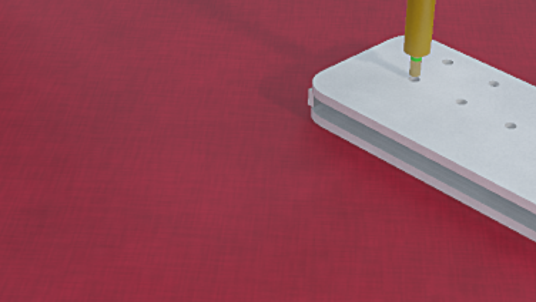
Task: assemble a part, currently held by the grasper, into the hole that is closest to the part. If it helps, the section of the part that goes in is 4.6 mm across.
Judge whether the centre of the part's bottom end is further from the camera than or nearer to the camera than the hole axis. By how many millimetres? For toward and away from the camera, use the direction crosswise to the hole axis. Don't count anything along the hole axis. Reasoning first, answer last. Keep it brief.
Tip at (414, 74), hole at (414, 79)
Gap along the axis ≈ 2.2 mm
Pushed straight in, it lands at (414, 79)
Its miss has a component of 0.1 px further from the camera
Scale that way ≈ 1.21 px/mm
Offset = 0.1 / 1.21 = 0.1 mm
Answer: 0.1 mm further
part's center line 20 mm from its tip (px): (418, 30)
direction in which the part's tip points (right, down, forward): [-0.07, 0.89, 0.46]
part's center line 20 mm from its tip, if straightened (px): (418, 30)
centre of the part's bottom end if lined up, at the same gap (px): (414, 74)
